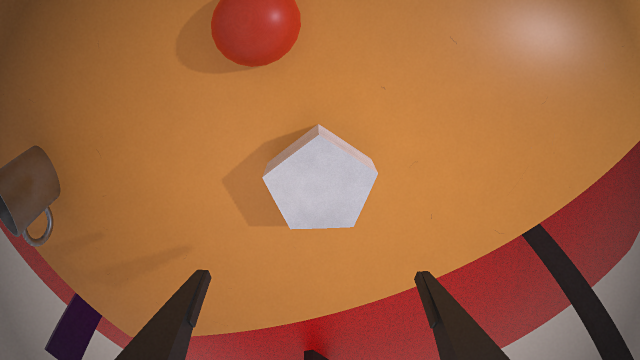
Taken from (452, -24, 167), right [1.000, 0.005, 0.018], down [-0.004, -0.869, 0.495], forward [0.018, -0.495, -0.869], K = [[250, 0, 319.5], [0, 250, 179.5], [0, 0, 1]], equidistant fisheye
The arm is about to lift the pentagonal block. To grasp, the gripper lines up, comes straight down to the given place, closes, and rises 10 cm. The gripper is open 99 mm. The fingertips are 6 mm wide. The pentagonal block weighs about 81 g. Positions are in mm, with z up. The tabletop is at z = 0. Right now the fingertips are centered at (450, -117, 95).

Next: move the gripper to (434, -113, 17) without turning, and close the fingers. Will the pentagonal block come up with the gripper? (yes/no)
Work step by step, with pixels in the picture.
Open fingertips: (223, 183) and (360, 185)
Their height above the table: 17 mm
Way in: a finger hits the pentagonal block at (363, 192).
Answer: no

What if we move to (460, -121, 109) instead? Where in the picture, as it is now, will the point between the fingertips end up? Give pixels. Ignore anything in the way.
(335, 308)

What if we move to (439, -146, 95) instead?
(292, 311)
